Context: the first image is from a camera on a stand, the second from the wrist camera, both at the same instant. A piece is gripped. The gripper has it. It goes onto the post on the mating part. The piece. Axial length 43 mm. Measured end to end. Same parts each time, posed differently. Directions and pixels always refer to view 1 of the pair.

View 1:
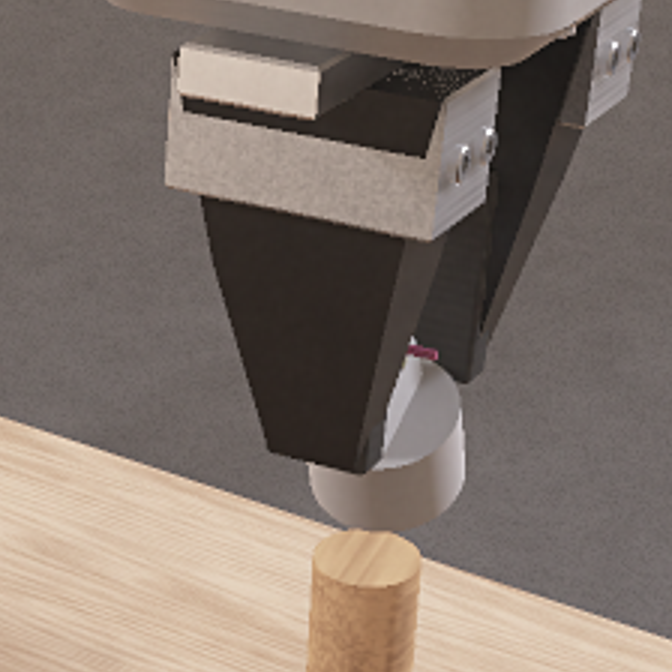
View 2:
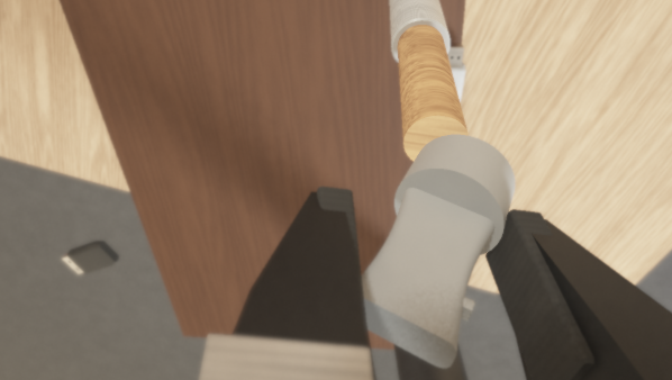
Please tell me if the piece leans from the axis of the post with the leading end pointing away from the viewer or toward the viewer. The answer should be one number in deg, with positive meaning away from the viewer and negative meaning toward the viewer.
+20.3

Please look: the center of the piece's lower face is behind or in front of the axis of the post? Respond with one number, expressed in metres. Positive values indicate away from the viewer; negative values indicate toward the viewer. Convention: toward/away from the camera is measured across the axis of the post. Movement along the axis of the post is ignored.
+0.0045

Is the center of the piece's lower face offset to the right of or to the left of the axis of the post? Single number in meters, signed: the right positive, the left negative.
+0.0020
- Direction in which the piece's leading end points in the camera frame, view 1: [0.20, 0.61, 0.77]

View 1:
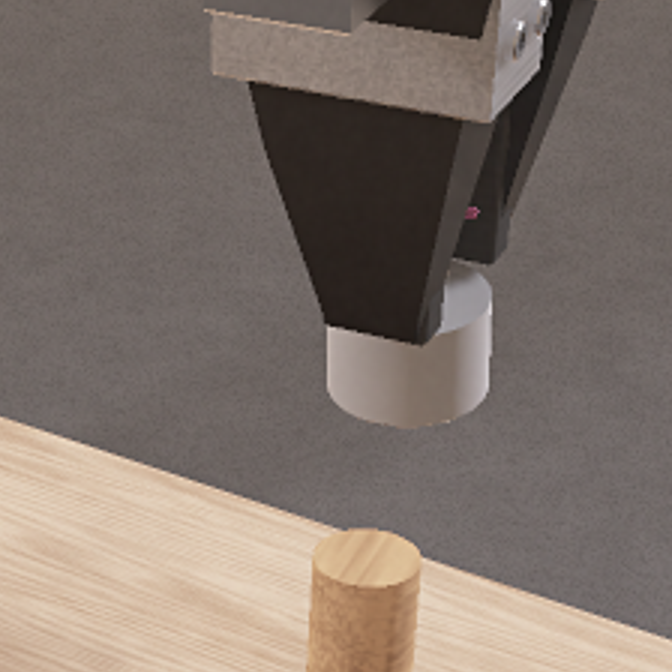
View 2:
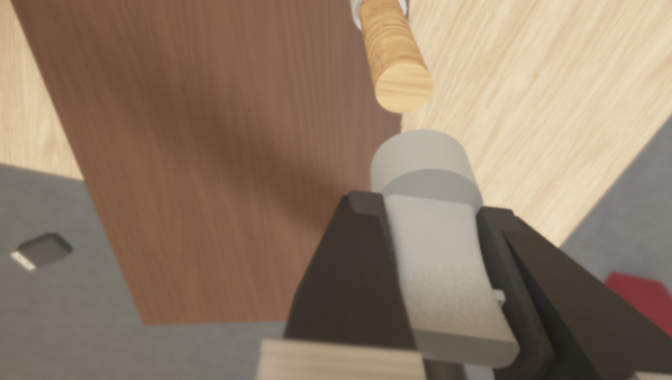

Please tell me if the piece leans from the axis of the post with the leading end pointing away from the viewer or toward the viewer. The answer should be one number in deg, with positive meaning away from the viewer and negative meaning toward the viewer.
+3.5

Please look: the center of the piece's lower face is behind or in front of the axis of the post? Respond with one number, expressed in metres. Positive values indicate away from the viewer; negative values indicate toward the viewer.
-0.0015

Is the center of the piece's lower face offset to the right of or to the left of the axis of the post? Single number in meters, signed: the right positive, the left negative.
+0.0037
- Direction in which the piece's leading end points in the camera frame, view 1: [0.09, 0.81, 0.58]

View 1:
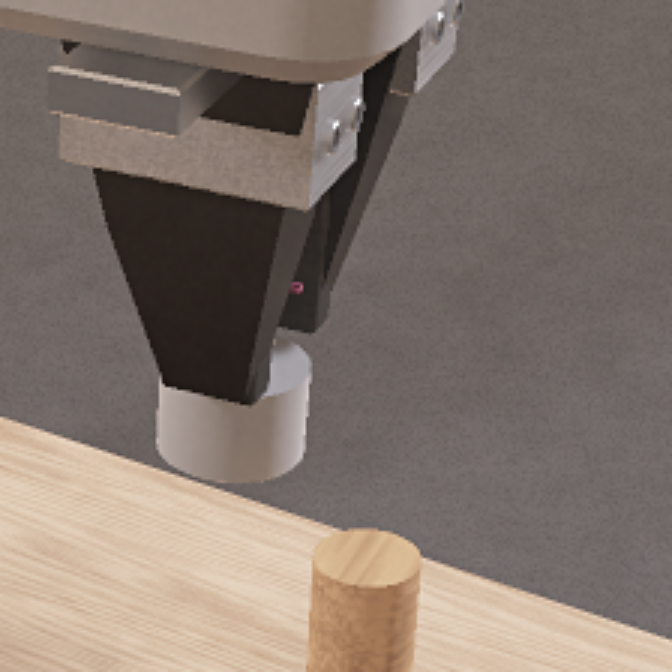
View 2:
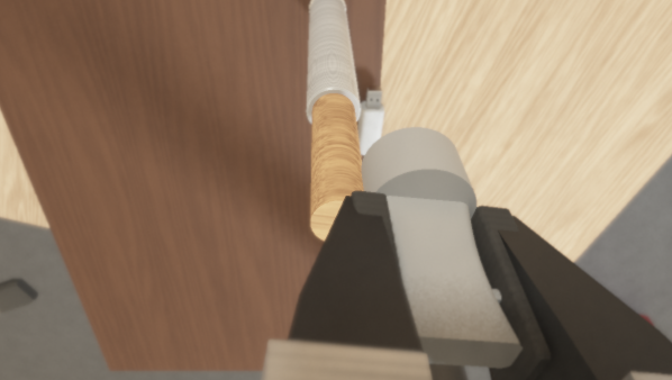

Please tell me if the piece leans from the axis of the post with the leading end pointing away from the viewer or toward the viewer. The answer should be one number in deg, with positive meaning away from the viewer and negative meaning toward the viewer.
-0.3

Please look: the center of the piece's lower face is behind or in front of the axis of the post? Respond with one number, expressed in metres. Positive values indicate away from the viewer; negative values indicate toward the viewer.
+0.0179

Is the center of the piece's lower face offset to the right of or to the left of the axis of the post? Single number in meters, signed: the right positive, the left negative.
-0.0200
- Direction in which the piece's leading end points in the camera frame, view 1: [0.00, 0.84, 0.54]

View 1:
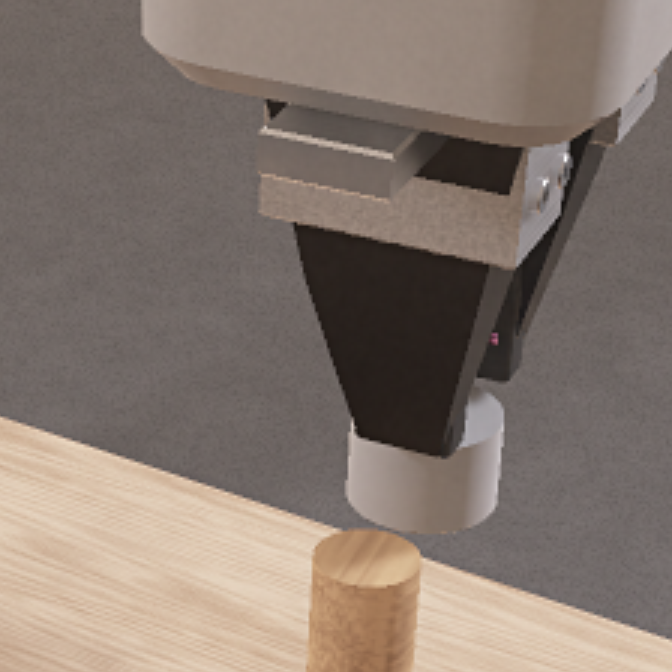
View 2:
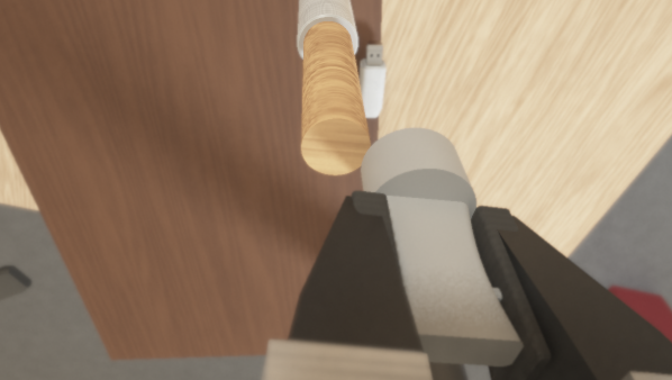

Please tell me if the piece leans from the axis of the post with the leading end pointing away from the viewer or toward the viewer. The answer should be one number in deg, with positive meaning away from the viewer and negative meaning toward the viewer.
0.0

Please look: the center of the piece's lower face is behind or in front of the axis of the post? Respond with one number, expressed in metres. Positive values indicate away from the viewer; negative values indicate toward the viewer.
+0.0151

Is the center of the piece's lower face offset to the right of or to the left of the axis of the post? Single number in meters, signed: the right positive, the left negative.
+0.0068
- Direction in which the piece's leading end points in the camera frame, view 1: [0.03, 0.84, 0.54]

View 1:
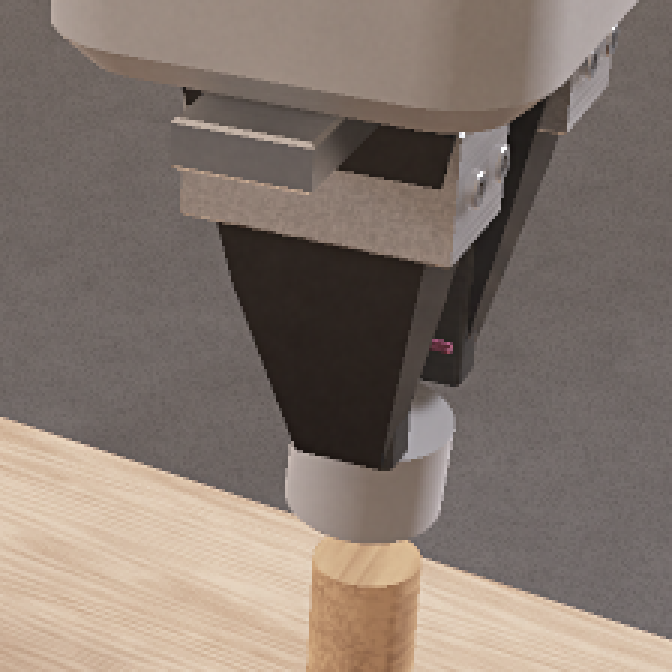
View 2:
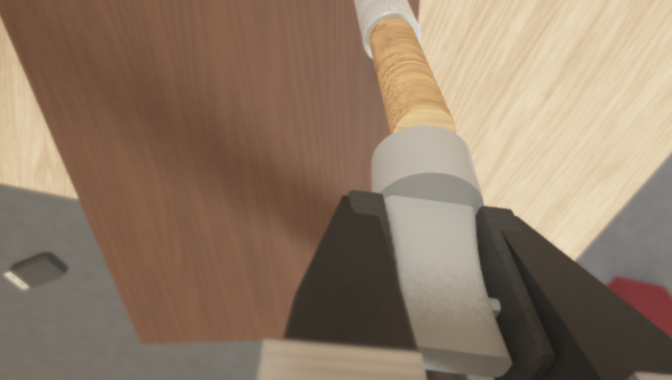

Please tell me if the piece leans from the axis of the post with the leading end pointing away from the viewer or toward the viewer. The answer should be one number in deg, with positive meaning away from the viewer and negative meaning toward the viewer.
+5.3

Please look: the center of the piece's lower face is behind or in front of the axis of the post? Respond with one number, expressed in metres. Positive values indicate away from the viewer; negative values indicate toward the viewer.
-0.0029

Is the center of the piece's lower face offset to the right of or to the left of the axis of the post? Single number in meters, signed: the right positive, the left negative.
-0.0012
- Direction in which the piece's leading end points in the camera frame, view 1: [-0.02, 0.78, 0.62]

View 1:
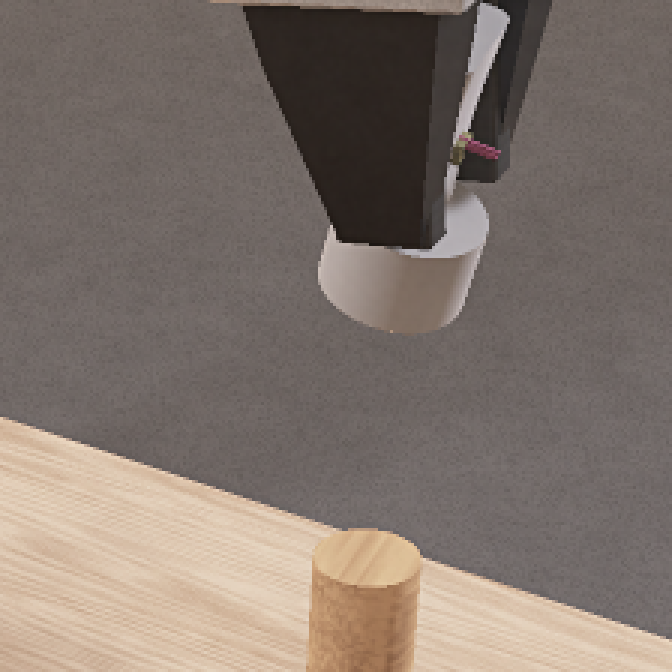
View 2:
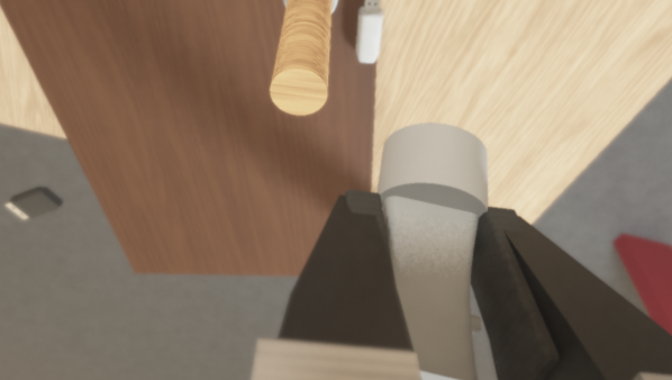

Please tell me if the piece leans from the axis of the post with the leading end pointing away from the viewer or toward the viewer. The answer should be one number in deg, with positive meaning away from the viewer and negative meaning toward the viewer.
+10.9

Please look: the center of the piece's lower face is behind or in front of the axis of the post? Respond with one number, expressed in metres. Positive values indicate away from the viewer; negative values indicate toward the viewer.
+0.0307

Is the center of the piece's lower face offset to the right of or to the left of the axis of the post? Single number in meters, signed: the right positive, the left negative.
+0.0006
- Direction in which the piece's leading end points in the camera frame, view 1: [-0.13, 0.70, 0.70]
